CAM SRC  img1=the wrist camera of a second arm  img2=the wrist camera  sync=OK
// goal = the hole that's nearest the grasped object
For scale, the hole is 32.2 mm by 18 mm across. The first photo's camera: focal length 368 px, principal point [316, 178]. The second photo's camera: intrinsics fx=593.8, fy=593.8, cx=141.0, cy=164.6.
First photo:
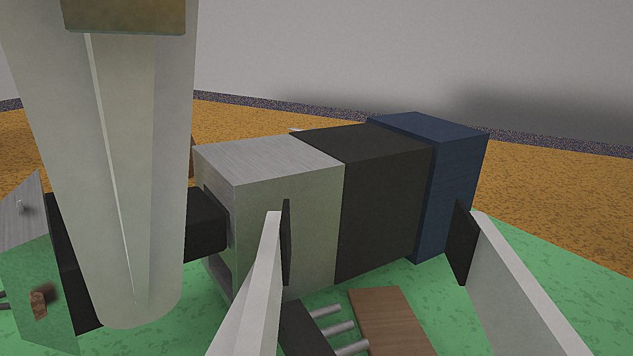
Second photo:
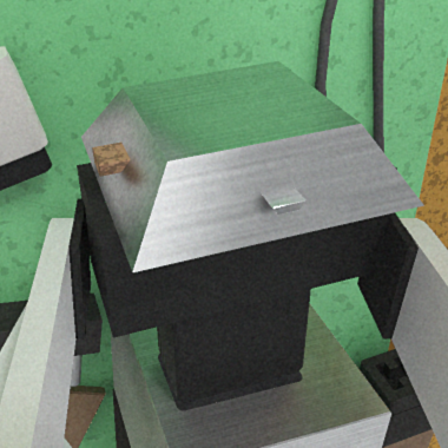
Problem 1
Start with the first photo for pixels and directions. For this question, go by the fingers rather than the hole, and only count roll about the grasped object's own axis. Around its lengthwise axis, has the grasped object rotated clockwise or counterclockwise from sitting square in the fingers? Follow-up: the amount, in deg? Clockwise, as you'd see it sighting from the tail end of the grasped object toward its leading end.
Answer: 15 degrees counterclockwise
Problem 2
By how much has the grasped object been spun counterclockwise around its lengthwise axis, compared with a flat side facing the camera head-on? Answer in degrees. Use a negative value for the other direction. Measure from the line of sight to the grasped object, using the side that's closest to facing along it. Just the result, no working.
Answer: -31
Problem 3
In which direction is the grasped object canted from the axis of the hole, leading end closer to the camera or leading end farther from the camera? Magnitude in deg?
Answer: 3 degrees farther
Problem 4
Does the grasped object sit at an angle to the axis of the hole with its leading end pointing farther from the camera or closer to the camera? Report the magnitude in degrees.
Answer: 3 degrees farther
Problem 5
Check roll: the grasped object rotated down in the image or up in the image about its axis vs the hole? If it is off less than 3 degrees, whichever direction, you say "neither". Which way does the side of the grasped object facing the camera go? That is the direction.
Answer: neither
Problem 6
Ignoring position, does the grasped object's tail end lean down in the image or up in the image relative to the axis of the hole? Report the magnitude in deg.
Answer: 1 degree down
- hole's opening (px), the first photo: [216, 214]
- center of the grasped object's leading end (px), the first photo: [211, 216]
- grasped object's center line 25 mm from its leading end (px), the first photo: [151, 231]
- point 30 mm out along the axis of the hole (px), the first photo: [143, 232]
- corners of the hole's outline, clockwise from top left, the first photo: [203, 182], [229, 212], [231, 250], [205, 216]
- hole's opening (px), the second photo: [228, 366]
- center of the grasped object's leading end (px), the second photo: [228, 360]
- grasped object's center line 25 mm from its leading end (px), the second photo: [229, 284]
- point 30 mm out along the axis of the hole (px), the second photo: [235, 273]
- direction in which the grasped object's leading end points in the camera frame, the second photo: [0.07, 0.85, 0.52]
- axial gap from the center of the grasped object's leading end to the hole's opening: 2.1 mm
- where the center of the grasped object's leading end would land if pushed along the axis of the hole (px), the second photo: [228, 366]
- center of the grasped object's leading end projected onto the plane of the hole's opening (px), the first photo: [216, 215]
